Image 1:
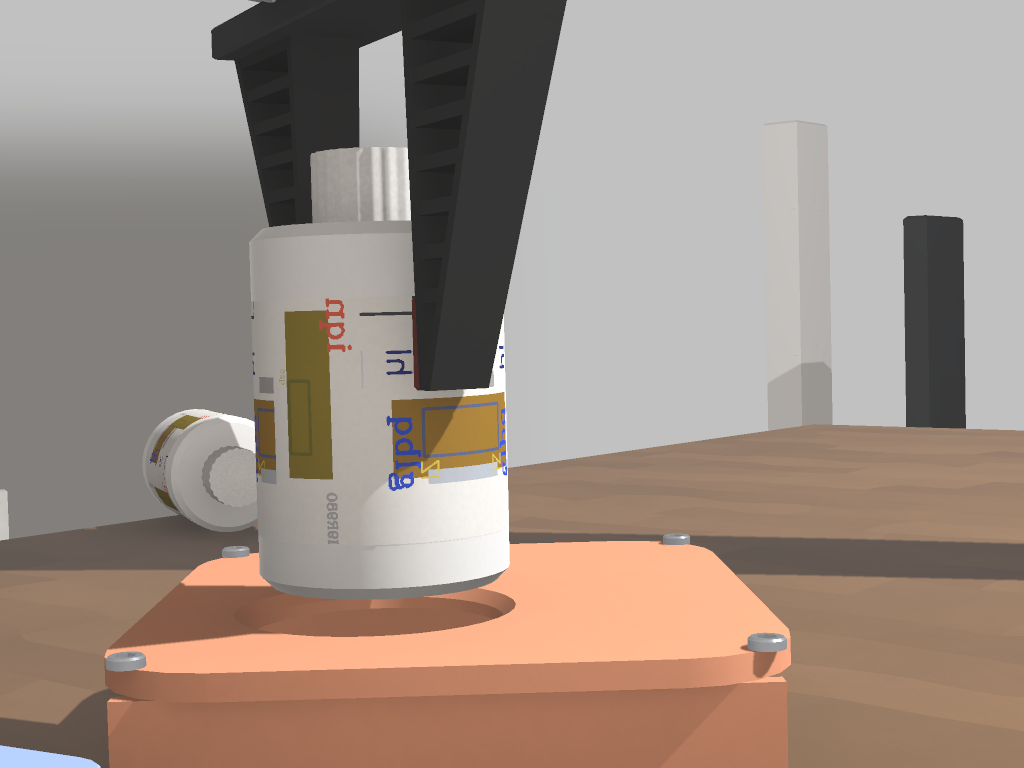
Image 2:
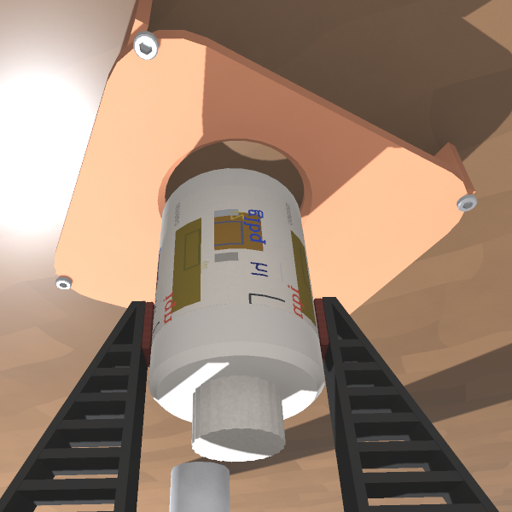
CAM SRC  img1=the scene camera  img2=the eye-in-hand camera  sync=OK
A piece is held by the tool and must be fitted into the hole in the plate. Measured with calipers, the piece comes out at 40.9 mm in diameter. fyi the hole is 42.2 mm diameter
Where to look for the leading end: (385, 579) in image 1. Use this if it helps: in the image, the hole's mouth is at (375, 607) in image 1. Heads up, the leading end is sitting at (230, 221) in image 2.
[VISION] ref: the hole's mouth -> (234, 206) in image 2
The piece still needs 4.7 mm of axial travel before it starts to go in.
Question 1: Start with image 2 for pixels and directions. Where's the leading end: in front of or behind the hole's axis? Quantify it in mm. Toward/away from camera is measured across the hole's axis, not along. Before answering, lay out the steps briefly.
Image 2: leading end at (230, 221), hole at (234, 206)
Image 1: leading end at (385, 579), hole at (375, 607)
Let g be the gap along the axis, d the offset away from image 2's camera, and s the offset to the right in image 2
s ≈ -1.3 mm
In image 2 it looks 4.1 mm out along the axis: 0.66 g + 0.75 d + 0.01 s = 4.1
In image 1 it looks 4.5 mm out along the axis: 0.98 g + 0.08 d + 0.17 s = 4.5
Solving: g = 4.7 mm, d = 1.3 mm
Answer: Behind, 1.3 mm

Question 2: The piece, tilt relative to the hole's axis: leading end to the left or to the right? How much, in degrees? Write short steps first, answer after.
Leading end at (230, 221)
50 mm back along its center line: (235, 367)
If it were straight, that would be at (235, 367)
The difference has a component of 0.5 px to the right
At about 4.16 px/mm, that's 0.5 / 4.16 = 0.1 mm
Its tail end leans asin(0.1 / 50) = 0° that way
Answer: 0 deg

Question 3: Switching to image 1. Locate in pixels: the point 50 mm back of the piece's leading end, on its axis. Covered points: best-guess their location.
(377, 274)

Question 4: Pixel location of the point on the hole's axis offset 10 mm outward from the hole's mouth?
(374, 547)

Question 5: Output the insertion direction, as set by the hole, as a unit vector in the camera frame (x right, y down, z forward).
[0.03, 1.00, 0.04]

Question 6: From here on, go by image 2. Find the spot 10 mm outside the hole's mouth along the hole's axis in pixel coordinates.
(235, 230)

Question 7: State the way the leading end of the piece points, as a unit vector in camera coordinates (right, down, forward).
[-0.02, -0.83, 0.55]

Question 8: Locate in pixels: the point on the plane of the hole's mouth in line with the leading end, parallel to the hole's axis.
(230, 210)

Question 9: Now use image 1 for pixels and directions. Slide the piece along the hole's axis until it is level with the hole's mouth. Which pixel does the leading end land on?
(386, 608)

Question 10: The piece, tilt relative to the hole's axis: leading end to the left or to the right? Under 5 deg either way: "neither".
neither
